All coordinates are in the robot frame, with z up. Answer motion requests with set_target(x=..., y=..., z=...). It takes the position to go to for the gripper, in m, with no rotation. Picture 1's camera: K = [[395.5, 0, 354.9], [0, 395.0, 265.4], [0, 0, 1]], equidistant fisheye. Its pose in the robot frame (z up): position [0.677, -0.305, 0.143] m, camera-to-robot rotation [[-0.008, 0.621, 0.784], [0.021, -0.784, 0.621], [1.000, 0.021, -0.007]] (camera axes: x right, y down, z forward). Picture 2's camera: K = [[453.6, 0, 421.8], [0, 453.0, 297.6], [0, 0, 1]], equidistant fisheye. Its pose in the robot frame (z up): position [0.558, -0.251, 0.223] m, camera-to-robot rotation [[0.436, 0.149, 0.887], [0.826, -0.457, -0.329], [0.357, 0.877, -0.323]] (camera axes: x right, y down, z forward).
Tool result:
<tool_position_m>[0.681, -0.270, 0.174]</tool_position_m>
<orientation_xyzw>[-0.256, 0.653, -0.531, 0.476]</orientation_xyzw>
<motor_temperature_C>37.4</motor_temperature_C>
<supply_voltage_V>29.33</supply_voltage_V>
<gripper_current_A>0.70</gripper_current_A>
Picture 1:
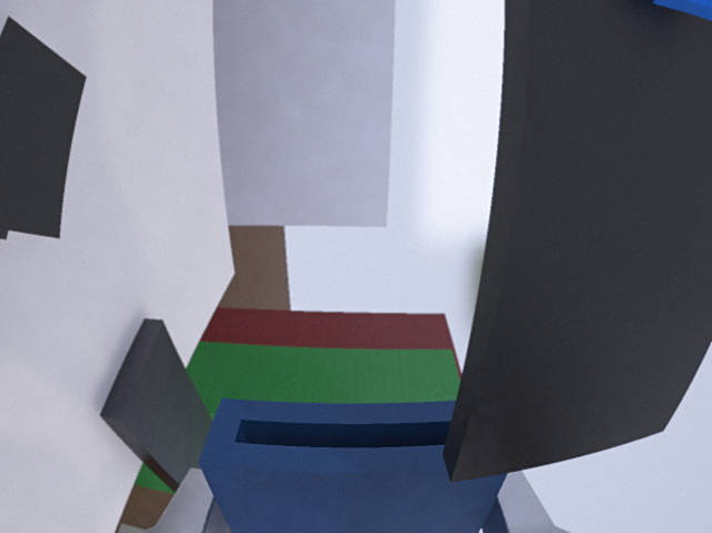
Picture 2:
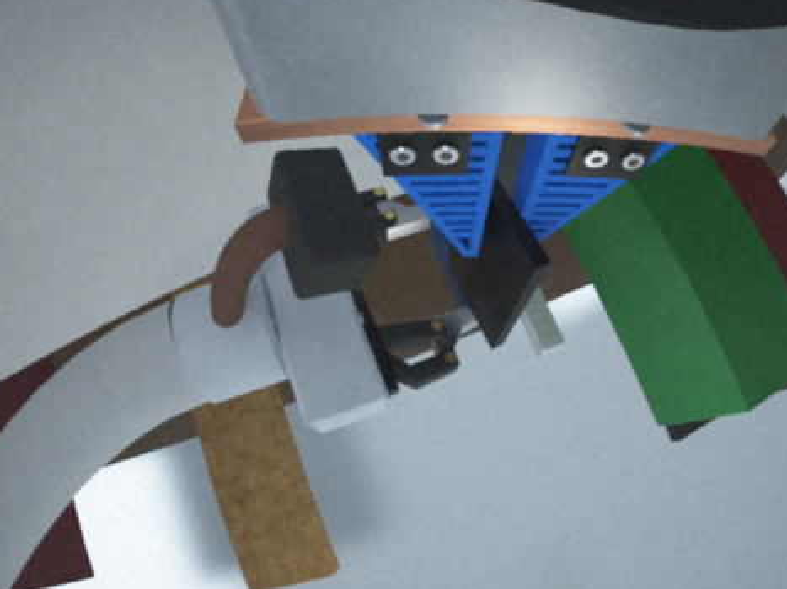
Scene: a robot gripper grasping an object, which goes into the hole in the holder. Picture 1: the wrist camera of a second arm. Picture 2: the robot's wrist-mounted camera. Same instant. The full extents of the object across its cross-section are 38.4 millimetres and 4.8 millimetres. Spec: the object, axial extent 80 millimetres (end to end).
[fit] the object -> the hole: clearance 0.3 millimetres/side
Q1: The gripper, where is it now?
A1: [0.681, -0.270, 0.174]

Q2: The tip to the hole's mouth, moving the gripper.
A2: set_target(x=0.691, y=-0.264, z=0.143)
